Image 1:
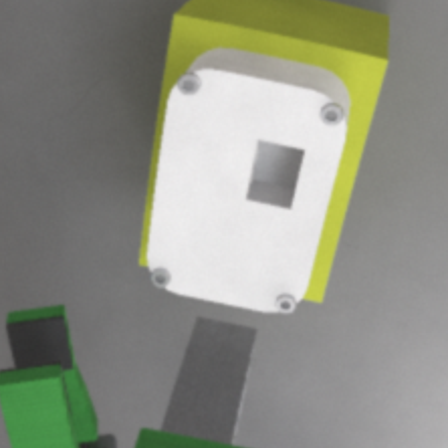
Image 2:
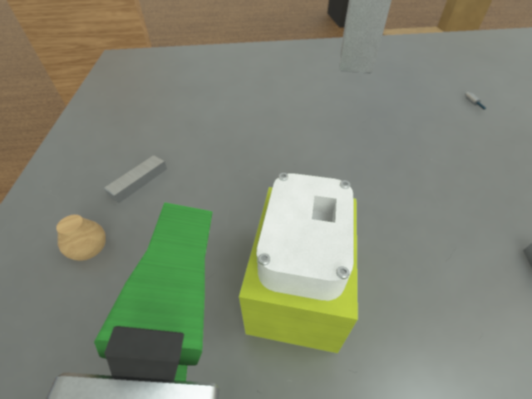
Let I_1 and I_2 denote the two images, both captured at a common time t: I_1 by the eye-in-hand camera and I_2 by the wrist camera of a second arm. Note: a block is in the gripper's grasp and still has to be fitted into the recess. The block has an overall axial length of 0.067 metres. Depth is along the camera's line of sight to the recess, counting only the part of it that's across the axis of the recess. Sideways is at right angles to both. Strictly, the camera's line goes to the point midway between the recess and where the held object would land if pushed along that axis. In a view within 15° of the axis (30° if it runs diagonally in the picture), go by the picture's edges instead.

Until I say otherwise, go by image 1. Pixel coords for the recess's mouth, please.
(274,175)
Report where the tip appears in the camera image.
(221,355)
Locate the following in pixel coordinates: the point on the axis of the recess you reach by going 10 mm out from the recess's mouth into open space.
(270,189)
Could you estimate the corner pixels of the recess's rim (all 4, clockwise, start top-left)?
(257,139), (305,149), (291,209), (245,200)
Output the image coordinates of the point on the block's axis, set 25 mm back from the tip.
(200,436)
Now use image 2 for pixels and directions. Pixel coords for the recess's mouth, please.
(324,208)
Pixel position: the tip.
(355,63)
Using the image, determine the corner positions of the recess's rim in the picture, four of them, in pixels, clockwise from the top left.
(314,195), (336,198), (335,222), (311,219)
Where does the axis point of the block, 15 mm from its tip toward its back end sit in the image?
(363,21)
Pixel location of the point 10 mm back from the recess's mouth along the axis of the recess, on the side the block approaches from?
(326,197)
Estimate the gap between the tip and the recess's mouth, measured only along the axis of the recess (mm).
89.7 mm
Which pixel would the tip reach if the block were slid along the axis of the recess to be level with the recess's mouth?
(324,209)
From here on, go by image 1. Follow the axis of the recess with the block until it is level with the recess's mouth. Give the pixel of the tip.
(274,177)
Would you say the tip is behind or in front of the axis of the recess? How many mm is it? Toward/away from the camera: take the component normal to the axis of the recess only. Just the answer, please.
behind, 0.8 mm
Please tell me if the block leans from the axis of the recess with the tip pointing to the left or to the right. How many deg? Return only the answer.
0°
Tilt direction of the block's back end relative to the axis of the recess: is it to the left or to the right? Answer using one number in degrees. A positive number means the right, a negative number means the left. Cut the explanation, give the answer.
0
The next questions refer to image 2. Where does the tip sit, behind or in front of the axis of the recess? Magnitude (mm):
in front, 0.8 mm
